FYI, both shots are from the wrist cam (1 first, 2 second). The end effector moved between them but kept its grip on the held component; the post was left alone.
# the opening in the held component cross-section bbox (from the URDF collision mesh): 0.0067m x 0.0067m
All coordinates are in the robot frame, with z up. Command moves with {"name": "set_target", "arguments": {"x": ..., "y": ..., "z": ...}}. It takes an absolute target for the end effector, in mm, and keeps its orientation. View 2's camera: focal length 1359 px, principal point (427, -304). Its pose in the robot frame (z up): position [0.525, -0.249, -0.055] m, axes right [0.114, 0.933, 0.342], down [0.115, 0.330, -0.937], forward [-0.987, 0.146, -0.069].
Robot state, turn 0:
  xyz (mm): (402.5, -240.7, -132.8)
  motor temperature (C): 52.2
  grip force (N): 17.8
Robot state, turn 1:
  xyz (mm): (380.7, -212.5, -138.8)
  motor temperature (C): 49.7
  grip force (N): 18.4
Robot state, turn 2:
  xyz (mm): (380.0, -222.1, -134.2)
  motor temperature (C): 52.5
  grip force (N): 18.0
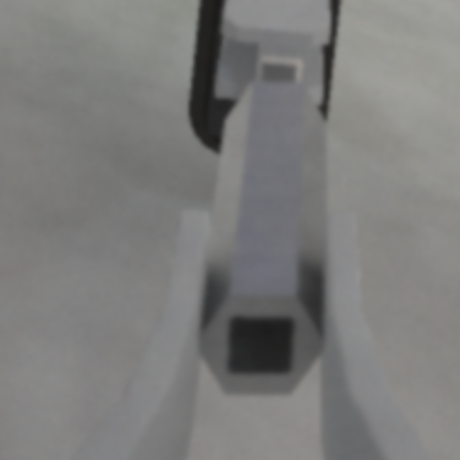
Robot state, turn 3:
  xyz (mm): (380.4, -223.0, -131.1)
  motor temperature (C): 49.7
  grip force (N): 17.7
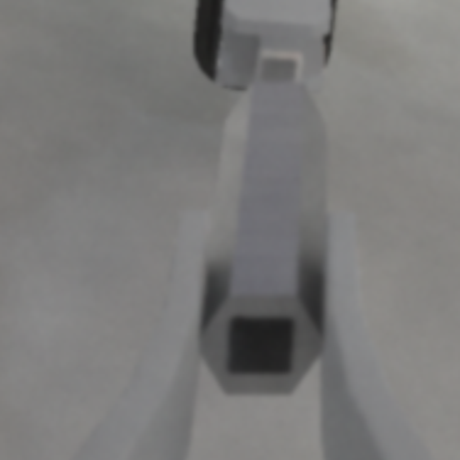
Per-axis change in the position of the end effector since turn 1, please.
(-0.3, -10.5, 7.7)

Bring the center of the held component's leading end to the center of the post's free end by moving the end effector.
{"name": "set_target", "arguments": {"x": 370.3, "y": -223.4, "z": -128.7}}
